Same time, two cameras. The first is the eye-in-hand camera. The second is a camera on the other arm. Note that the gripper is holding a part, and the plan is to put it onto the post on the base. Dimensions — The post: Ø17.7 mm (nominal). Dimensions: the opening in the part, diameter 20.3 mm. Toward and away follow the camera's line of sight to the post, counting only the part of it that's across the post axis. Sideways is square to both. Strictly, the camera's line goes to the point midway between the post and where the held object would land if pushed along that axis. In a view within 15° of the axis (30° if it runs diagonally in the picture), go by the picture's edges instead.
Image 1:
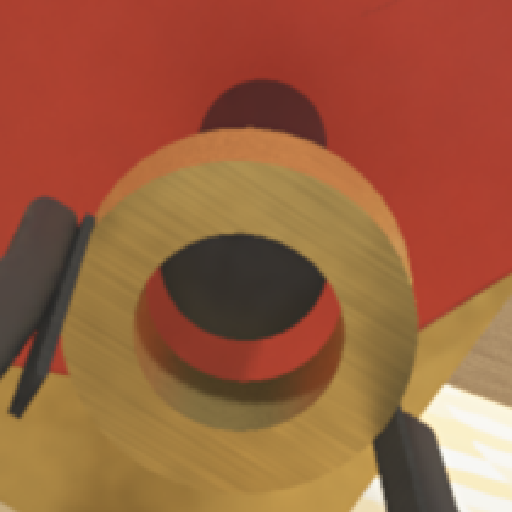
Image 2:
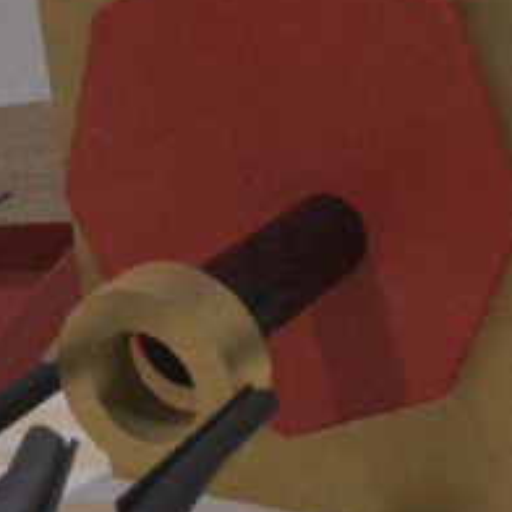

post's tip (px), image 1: [244, 261]
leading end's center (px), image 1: [244, 290]
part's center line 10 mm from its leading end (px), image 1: [239, 325]
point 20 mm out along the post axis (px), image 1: [234, 323]
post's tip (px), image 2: [181, 340]
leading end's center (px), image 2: [181, 357]
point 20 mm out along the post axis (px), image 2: [115, 386]
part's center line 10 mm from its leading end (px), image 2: [151, 382]
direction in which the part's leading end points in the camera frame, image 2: [0.49, -0.53, 0.69]
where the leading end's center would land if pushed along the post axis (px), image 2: [189, 352]
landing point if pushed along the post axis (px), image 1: [245, 283]

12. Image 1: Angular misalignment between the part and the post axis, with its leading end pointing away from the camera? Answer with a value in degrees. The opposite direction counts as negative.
-2

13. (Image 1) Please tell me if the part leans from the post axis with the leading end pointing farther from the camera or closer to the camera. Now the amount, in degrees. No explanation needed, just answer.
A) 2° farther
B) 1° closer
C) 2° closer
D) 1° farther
C

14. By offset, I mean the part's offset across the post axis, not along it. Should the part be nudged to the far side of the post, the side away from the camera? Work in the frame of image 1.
No

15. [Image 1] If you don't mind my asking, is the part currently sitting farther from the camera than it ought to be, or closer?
farther
